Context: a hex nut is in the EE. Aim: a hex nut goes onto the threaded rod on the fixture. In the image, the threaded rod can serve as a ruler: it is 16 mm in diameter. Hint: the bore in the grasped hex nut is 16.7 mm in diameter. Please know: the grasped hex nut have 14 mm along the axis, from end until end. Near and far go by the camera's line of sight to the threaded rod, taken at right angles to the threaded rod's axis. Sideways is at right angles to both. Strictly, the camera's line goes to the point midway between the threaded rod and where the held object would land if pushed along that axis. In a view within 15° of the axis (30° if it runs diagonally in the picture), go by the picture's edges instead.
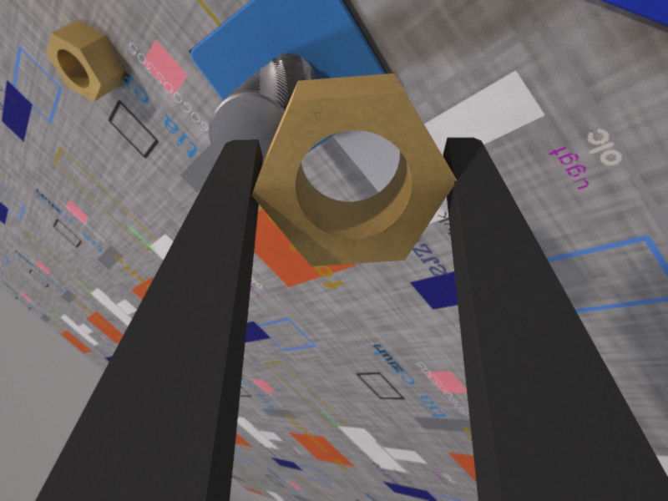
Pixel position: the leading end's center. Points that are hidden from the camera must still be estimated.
[350, 156]
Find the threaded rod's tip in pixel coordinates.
[251, 137]
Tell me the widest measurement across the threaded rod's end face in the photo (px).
83 px
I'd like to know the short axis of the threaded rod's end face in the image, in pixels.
76 px
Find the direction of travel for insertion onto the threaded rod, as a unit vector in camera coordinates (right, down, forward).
[0.03, -0.47, 0.88]
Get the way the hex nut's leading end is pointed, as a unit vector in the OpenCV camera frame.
[-0.01, -0.50, 0.86]
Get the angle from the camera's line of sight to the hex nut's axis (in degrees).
19.3°
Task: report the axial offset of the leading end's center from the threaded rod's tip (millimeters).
6.9 mm
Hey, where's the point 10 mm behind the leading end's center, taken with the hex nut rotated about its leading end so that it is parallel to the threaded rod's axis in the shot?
[350, 176]
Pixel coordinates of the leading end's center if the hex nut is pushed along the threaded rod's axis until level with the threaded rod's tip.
[350, 144]
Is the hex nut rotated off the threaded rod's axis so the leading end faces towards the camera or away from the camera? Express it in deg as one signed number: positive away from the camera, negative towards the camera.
-1.1
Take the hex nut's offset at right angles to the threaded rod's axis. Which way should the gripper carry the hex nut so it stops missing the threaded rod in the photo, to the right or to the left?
It should carry it to the left.
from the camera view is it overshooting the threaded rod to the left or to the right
to the right
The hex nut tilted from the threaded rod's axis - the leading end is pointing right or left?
Left
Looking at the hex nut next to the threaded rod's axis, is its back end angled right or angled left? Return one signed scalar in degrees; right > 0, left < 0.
2.8
